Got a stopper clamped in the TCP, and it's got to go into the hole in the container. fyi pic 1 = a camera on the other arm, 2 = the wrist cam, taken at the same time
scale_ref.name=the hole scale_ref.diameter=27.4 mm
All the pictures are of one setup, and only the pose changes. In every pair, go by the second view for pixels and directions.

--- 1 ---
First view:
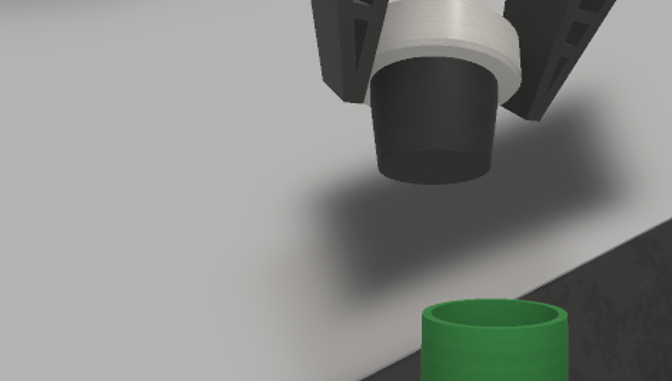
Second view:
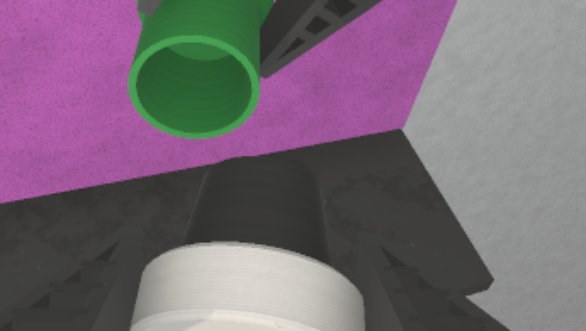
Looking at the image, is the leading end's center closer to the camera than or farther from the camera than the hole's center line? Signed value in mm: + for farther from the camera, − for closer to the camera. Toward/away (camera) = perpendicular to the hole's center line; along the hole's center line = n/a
-2.5
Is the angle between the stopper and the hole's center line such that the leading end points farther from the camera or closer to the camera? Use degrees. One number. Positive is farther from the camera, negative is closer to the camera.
-14
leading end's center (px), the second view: (262, 188)

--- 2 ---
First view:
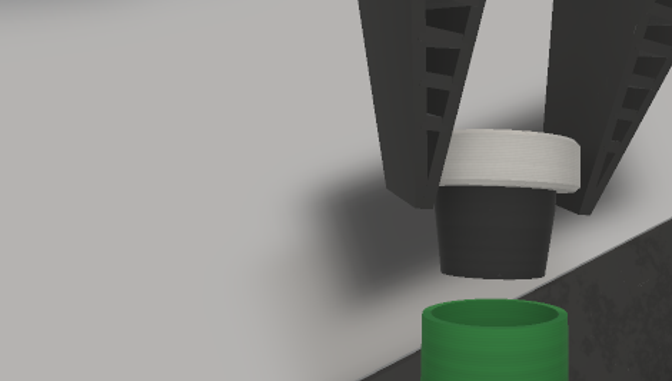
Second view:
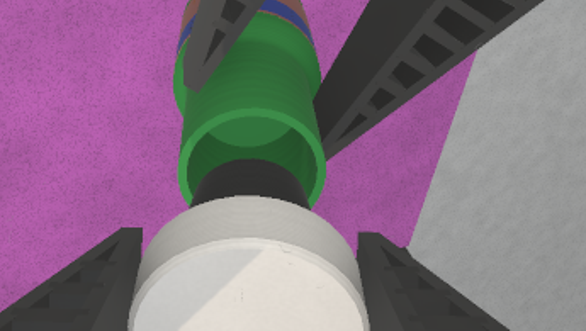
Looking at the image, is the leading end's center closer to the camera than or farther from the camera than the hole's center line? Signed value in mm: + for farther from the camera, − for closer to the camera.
1.9
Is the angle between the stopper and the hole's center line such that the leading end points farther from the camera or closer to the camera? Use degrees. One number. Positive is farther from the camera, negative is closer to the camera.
-1
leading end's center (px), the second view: (250, 207)

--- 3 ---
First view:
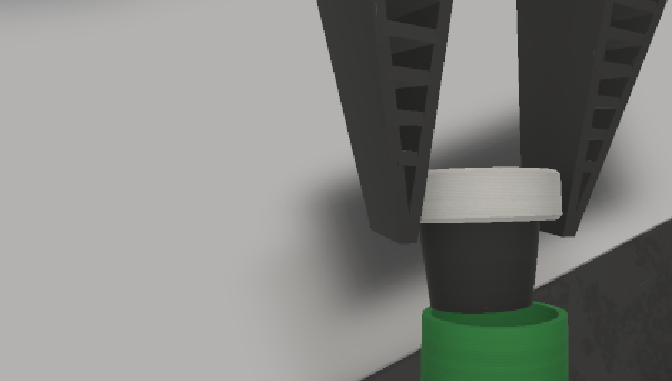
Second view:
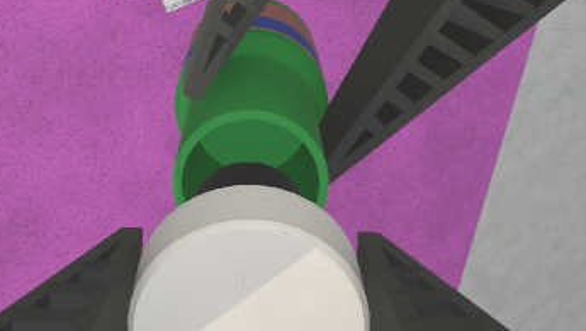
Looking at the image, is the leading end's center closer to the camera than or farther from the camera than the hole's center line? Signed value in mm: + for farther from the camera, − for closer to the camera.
6.1
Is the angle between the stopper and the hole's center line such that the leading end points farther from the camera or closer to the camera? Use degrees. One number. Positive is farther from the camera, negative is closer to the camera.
-2
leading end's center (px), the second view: (247, 214)

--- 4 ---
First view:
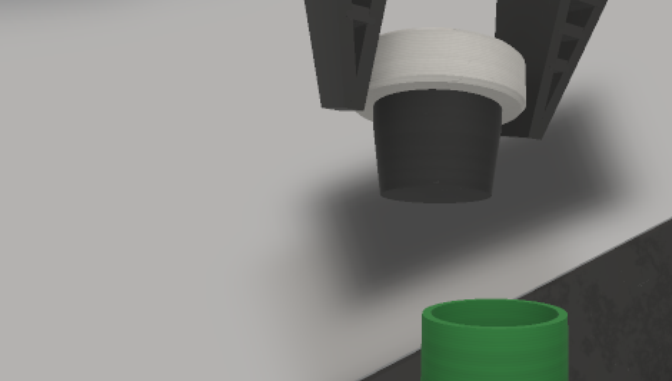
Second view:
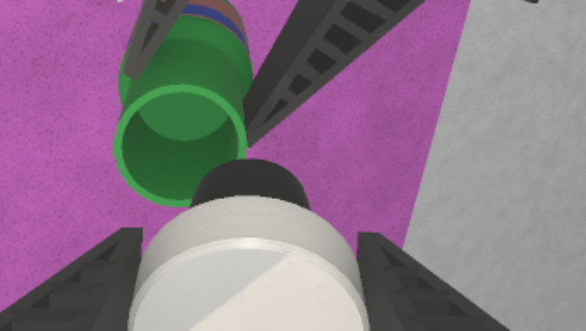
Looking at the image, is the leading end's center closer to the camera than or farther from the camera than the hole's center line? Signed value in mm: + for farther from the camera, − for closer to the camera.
-0.2
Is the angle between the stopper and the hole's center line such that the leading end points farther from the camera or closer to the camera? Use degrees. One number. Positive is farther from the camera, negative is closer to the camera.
-7
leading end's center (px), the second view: (250, 207)

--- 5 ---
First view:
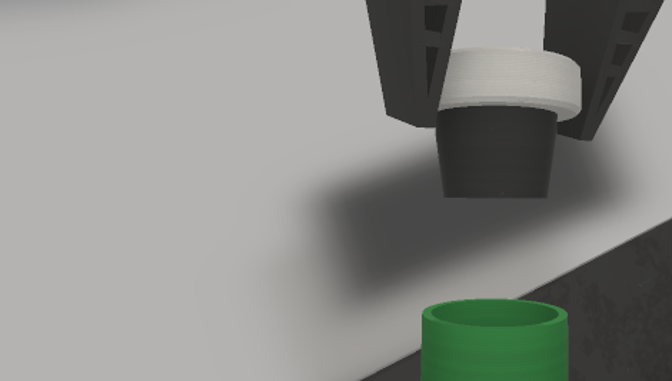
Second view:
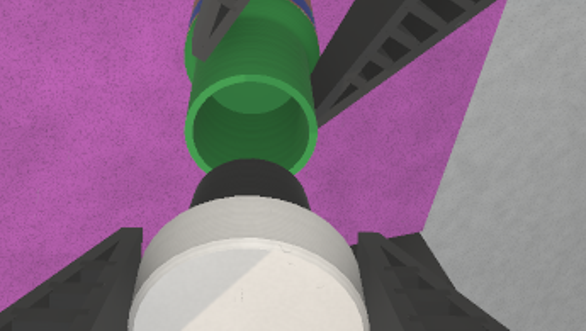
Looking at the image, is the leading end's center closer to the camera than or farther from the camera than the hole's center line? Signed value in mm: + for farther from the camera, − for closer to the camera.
0.0
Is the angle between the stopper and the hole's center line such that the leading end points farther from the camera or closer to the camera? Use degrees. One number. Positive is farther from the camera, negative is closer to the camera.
0
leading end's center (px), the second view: (250, 207)
